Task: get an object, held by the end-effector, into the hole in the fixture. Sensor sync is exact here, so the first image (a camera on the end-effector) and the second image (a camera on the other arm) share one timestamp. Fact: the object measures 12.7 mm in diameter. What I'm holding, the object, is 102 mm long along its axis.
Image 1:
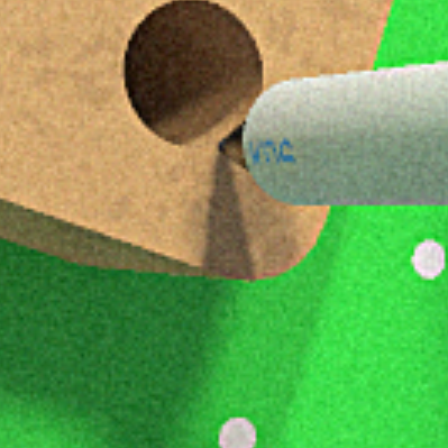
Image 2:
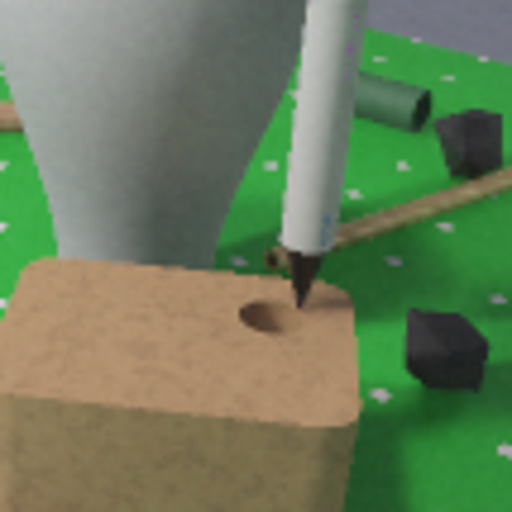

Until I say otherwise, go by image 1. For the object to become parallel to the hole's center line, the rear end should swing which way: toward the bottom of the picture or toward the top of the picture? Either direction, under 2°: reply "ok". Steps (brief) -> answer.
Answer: Leading end at (222, 146)
30 mm back along its center line: (357, 139)
If it were straight, that would be at (356, 141)
The difference has a component of 2.4 px toward the top of the picture
At about 10.48 px/mm, that's 2.4 / 10.48 = 0.2 mm
Its rear end leans asin(0.2 / 30) = 0° that way
Answer: ok
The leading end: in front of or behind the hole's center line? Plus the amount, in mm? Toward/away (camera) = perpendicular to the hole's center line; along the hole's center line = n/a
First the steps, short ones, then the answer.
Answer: Image 1: leading end at (222, 146), hole at (194, 73)
Image 2: leading end at (299, 307), hole at (272, 316)
Let g be the gap along the axis, d the offset away from image 1's camera, and s the offset downward in image 1
s ≈ 8.1 mm
In image 1 it looks 1.9 mm out along the axis: 0.41 g + 0.91 d - 0.04 s = 1.9
In image 2 it looks 3.0 mm out along the axis: 0.86 g + 0.45 d + 0.23 s = 3.0
Solving: g = 0.1 mm, d = 2.4 mm
Answer: Behind, 2.4 mm
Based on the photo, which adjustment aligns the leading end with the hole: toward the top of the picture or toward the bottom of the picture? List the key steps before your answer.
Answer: Leading end at (222, 146), hole at (194, 73)
Gap along the axis ≈ 0.2 mm
Pushed straight in, it lands at (222, 147)
Its miss has a component of 75.4 px toward the bottom of the picture
Scale that way ≈ 9.32 px/mm
Offset = 75.4 / 9.32 = 8.1 mm
Answer: Up
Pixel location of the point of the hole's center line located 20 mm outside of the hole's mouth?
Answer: (278, 63)
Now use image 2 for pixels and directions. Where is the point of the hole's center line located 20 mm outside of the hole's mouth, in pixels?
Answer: (281, 243)
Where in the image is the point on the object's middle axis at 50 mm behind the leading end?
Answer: (323, 114)
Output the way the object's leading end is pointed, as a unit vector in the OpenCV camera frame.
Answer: [-0.03, 0.86, 0.51]
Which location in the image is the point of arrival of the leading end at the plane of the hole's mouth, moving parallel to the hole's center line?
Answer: (299, 308)
